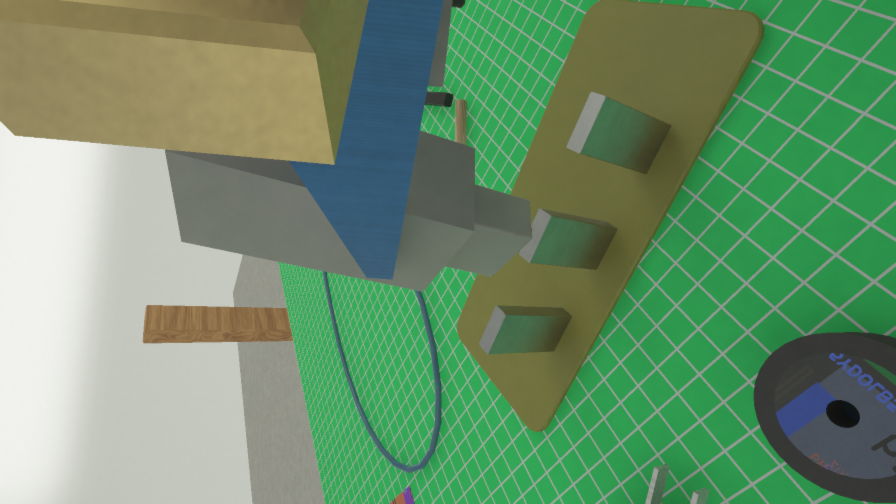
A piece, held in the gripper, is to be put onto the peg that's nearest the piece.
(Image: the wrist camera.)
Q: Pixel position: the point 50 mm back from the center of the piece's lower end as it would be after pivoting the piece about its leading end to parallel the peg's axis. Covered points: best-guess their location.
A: (358, 219)
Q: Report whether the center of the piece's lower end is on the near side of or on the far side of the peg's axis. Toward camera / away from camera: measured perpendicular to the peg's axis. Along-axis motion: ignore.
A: near side
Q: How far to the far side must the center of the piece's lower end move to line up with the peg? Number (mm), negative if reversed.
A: 9.2
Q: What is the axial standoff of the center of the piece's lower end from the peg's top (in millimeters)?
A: 18.9 mm
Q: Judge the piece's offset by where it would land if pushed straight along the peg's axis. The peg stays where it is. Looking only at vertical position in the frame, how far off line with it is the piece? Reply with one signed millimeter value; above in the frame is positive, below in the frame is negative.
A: -2.7 mm
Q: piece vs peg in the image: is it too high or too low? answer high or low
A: low
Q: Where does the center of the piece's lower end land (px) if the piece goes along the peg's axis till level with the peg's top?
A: (552, 246)
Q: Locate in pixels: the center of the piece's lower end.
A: (509, 240)
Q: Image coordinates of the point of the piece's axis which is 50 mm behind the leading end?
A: (349, 198)
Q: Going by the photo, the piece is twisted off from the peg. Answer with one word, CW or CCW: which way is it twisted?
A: CW
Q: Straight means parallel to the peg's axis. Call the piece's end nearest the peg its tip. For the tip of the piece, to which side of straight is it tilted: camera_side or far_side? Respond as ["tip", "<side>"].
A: ["tip", "camera_side"]
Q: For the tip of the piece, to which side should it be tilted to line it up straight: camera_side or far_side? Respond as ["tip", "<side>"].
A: ["tip", "far_side"]
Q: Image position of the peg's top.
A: (534, 235)
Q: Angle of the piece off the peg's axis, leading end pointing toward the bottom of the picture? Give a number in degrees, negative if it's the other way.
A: 6
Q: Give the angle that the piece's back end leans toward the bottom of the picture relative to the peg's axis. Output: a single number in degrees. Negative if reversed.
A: -6
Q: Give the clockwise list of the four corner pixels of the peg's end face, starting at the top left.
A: (539, 207), (551, 215), (529, 263), (518, 254)
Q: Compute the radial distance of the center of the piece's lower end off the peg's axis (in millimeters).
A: 9.5 mm
